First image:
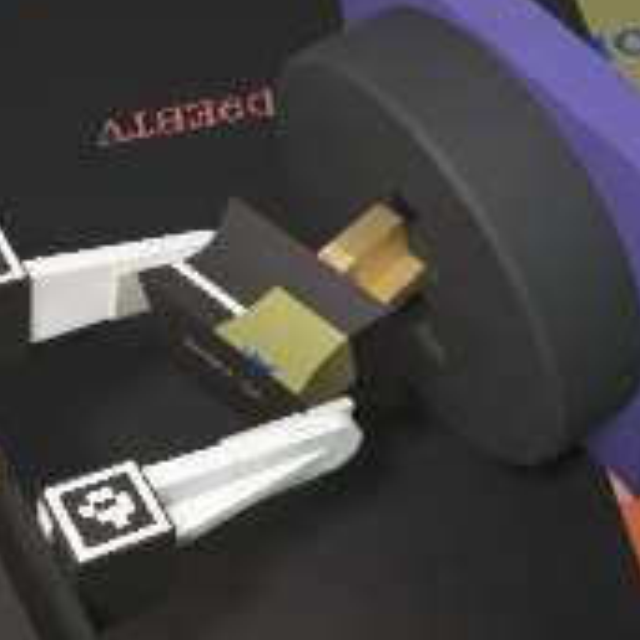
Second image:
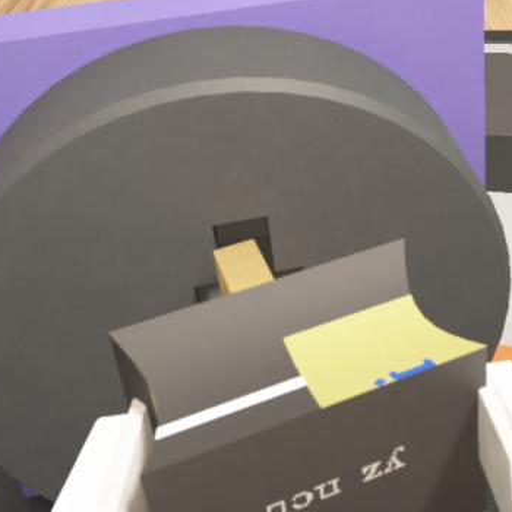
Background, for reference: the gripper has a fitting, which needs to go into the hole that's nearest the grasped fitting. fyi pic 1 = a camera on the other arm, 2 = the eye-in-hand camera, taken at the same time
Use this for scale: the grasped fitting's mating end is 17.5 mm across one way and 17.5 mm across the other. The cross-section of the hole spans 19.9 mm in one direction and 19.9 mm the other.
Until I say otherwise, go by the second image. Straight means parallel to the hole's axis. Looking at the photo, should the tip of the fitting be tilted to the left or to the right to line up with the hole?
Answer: To the right.

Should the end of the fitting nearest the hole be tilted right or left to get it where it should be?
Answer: right

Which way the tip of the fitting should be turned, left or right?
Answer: It should be turned to the right.

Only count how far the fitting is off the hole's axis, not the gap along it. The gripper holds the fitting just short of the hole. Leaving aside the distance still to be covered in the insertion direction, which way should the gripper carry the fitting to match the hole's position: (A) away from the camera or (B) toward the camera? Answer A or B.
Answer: B

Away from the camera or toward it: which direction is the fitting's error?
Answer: Away from the camera.

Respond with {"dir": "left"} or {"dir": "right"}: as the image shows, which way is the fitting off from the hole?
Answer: {"dir": "left"}
